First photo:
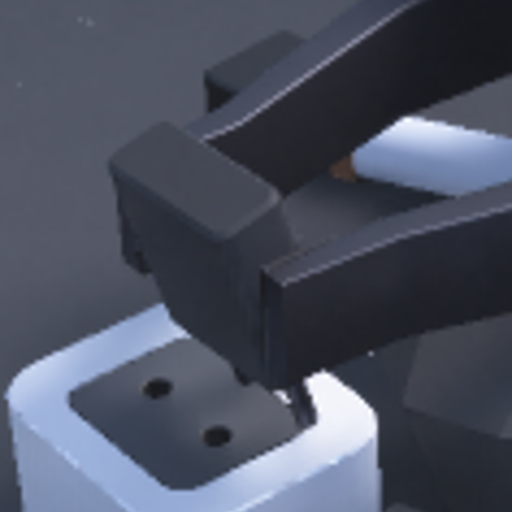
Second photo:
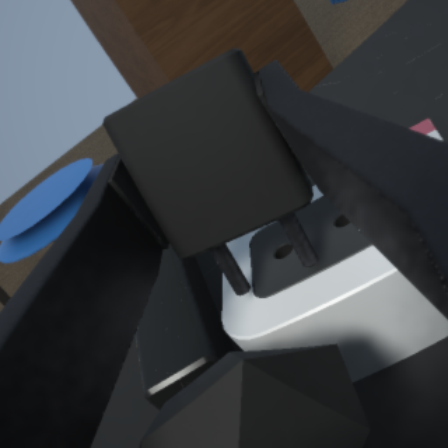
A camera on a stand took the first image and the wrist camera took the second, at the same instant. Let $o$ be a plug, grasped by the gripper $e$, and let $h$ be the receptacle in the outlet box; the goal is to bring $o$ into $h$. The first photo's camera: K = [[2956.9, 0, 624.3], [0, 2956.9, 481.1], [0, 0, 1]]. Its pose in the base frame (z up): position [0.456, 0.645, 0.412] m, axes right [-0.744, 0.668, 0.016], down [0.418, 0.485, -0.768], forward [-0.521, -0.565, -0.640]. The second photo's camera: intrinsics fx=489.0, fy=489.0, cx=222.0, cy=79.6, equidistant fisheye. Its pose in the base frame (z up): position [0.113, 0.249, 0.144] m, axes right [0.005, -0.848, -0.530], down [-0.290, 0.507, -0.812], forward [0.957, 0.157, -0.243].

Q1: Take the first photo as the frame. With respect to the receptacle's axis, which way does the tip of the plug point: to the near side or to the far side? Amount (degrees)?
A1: 5 degrees to the far side

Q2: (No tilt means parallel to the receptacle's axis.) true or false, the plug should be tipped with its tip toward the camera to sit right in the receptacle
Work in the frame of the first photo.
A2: true

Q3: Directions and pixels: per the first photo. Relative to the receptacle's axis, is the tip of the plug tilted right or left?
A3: right

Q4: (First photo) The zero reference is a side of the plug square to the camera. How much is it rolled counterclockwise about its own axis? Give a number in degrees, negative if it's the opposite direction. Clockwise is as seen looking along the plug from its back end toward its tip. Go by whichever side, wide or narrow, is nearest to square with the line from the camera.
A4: 23

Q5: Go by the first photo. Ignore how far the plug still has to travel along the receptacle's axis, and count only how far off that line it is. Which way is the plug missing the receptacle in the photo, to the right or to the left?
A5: It's missing it to the right.

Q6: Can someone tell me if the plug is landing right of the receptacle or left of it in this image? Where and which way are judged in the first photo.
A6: It's landing right of it.

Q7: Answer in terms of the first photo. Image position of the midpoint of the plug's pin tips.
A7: (278, 400)

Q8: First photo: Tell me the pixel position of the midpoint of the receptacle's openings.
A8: (186, 411)

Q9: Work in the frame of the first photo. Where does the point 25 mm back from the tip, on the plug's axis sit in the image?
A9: (241, 304)

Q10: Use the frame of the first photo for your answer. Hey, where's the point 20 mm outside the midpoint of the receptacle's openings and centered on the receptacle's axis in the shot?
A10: (177, 325)

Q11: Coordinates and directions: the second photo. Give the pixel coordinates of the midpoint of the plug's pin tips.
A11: (277, 278)

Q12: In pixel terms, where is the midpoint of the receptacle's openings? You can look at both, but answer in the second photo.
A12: (313, 235)

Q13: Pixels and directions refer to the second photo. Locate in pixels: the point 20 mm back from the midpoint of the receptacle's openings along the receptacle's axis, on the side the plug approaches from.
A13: (278, 182)

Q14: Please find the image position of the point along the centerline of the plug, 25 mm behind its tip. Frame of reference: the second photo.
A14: (231, 196)

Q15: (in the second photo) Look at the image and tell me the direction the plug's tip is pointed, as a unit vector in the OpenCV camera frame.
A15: [0.47, 0.88, 0.03]

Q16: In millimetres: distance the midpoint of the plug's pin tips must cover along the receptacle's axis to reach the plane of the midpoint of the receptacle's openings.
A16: 2 mm

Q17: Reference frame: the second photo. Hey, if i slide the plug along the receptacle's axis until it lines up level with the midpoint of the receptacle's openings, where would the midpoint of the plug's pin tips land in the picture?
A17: (282, 284)

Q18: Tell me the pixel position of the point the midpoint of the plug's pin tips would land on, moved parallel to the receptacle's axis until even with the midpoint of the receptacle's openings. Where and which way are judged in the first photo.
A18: (279, 411)
